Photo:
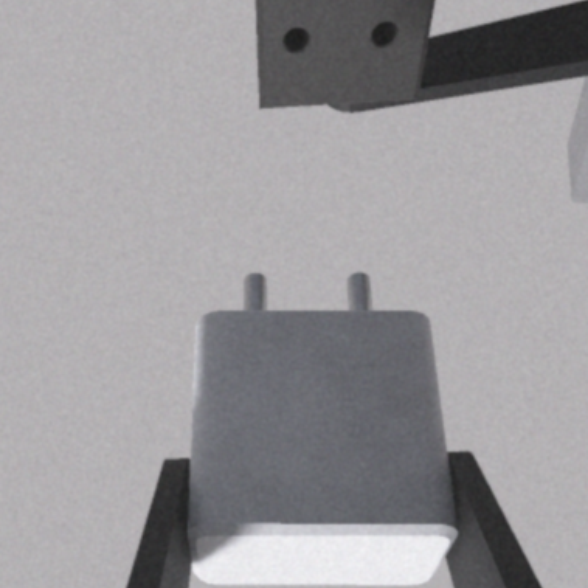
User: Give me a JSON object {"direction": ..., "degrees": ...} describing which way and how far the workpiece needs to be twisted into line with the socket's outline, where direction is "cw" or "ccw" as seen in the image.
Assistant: {"direction": "ccw", "degrees": 2.3}
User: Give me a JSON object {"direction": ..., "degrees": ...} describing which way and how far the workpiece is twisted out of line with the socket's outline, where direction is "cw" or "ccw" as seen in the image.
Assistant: {"direction": "cw", "degrees": 2.3}
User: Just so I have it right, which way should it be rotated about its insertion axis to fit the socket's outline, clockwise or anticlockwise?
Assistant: Anticlockwise
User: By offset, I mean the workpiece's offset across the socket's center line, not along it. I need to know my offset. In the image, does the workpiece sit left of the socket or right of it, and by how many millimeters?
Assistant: Left of it, 11.2 mm
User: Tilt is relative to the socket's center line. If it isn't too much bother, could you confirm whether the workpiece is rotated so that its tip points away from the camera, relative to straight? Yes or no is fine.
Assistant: Yes
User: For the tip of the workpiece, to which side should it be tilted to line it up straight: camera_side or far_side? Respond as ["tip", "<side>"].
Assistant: ["tip", "camera_side"]
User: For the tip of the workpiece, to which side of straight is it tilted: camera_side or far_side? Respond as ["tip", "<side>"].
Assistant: ["tip", "far_side"]
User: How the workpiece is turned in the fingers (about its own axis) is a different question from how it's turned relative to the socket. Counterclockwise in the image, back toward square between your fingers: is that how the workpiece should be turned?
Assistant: Yes
